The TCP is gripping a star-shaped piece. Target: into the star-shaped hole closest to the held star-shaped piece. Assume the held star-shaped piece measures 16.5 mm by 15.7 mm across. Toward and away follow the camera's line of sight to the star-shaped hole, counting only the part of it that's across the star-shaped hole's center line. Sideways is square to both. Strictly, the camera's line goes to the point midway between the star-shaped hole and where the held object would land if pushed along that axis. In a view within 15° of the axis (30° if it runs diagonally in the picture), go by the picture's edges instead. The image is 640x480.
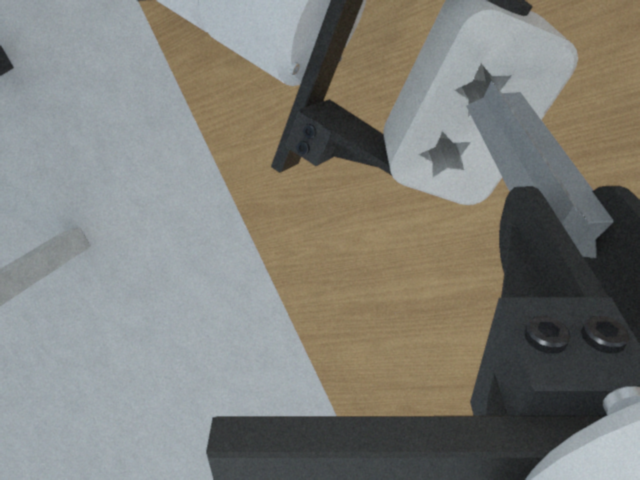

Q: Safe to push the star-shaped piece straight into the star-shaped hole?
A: Yes. It's lined up and straight, so slide it straight in.

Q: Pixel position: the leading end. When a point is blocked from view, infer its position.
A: (493, 106)

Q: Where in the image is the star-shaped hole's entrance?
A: (483, 91)

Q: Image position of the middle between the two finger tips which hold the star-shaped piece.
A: (548, 210)

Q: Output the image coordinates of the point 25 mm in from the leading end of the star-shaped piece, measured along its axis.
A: (516, 144)

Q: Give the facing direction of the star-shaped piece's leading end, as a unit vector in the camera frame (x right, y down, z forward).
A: [0.01, -0.62, 0.79]

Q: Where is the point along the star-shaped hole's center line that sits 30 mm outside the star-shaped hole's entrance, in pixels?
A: (509, 133)

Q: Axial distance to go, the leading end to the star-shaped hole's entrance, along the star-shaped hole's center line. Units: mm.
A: 11.5 mm

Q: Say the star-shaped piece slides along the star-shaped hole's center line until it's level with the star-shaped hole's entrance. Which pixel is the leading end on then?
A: (484, 91)
